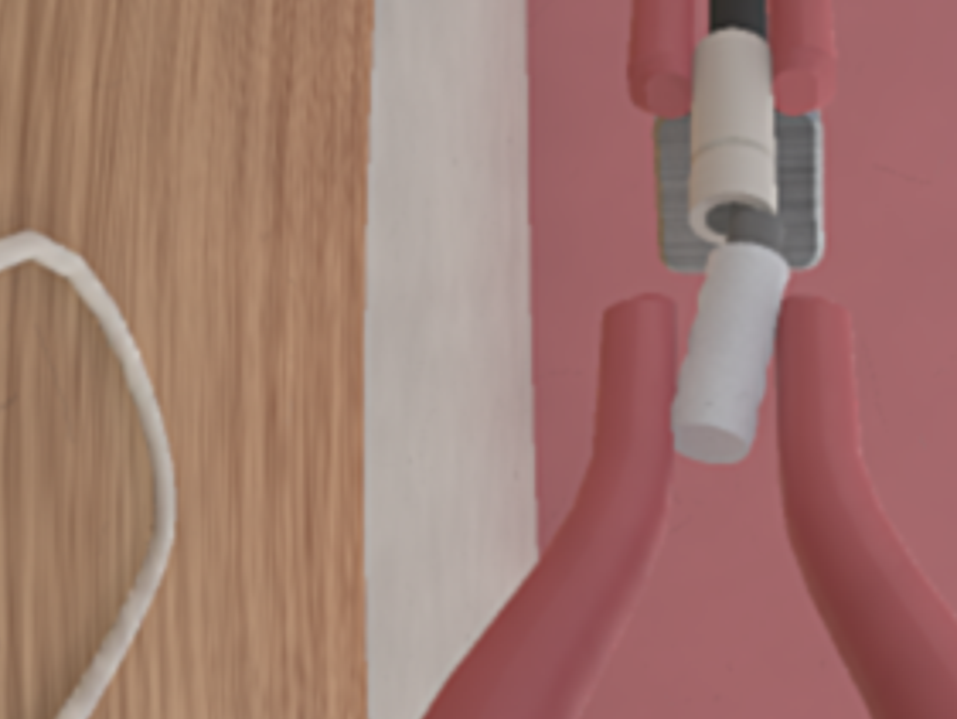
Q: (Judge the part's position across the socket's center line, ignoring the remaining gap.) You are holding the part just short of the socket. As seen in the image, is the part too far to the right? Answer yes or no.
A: Yes
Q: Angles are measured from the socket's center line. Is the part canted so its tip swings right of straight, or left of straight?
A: Right
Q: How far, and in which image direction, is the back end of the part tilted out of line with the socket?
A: 10.8° to the left
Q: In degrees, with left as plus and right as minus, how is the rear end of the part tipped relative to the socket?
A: +10.8°
